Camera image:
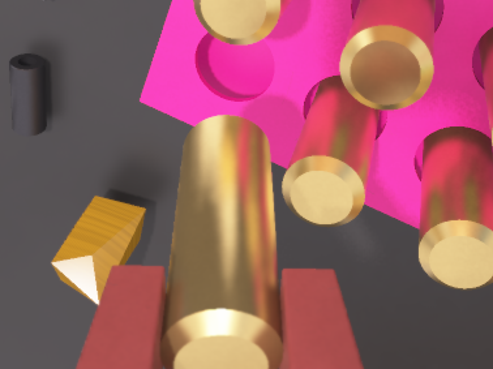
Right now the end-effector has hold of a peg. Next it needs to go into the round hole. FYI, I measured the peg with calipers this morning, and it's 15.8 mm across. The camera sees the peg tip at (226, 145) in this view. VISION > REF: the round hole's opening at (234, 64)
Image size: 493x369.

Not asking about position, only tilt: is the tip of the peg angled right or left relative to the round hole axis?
Left
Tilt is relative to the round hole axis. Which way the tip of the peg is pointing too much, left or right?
It points too much to the left.
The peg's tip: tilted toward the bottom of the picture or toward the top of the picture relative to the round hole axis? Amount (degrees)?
6° up
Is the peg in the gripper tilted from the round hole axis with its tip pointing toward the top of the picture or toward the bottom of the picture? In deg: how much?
6° up
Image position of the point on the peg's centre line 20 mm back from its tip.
(224, 218)
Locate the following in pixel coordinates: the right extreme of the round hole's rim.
(274, 68)
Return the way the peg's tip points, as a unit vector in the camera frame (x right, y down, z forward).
[-0.01, -0.49, 0.87]
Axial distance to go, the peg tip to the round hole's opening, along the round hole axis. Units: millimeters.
38.1 mm
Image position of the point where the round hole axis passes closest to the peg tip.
(181, 141)
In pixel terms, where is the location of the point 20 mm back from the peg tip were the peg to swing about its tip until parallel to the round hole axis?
(192, 205)
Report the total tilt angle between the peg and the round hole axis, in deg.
16
